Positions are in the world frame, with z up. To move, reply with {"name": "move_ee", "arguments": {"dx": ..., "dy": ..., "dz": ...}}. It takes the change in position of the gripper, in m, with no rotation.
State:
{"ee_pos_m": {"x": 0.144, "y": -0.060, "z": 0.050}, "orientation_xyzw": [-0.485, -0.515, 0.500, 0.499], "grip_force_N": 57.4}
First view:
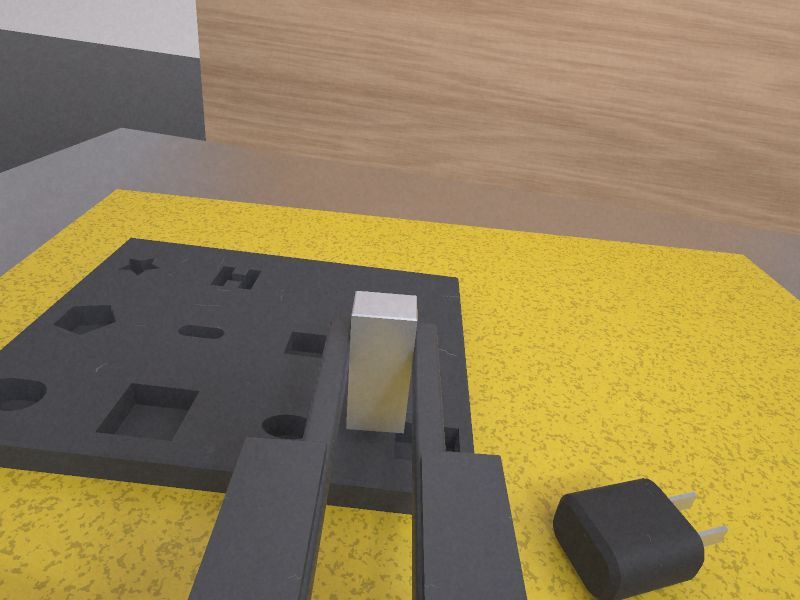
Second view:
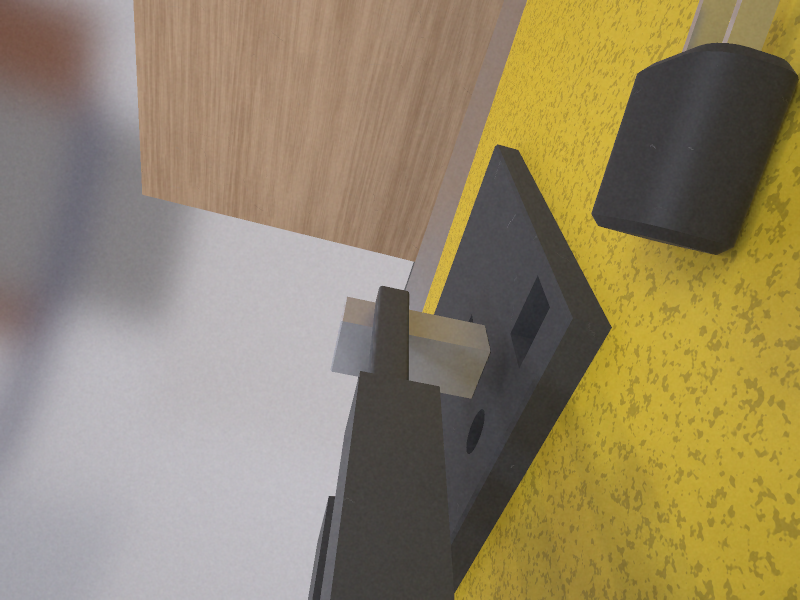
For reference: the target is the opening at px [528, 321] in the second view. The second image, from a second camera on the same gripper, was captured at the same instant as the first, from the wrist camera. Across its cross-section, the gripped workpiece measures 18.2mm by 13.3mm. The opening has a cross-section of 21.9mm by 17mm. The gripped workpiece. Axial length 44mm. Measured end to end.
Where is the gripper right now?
{"x": 0.144, "y": -0.060, "z": 0.050}
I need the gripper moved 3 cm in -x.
{"name": "move_ee", "arguments": {"dx": -0.030, "dy": 0.000, "dz": 0.000}}
